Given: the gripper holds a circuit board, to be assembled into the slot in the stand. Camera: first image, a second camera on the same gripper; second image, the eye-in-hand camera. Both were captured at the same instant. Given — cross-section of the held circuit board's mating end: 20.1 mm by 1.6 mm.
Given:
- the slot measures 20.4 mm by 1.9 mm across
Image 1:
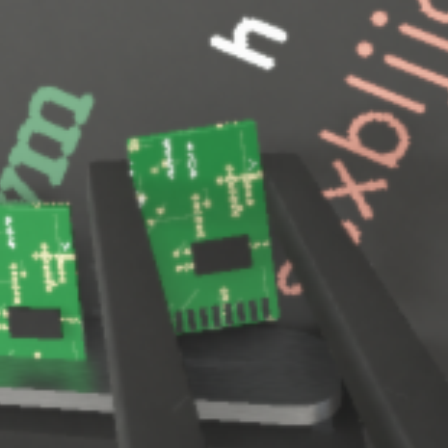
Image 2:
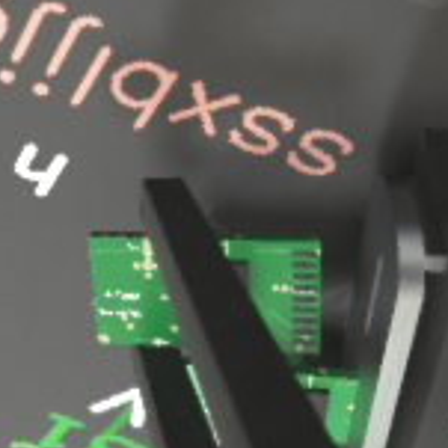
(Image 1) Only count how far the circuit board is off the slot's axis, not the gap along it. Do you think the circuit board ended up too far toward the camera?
Yes
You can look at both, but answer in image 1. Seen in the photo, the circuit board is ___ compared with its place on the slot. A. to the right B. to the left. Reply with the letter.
A
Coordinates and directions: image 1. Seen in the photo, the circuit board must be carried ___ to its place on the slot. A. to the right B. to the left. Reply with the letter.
B
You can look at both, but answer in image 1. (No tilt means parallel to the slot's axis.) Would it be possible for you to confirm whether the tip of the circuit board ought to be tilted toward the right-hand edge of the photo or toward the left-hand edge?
It ought to be tilted toward the left-hand edge.
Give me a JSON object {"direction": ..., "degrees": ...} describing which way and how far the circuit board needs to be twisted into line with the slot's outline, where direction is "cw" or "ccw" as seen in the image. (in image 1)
{"direction": "cw", "degrees": 16}
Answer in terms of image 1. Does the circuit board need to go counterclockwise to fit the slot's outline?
No
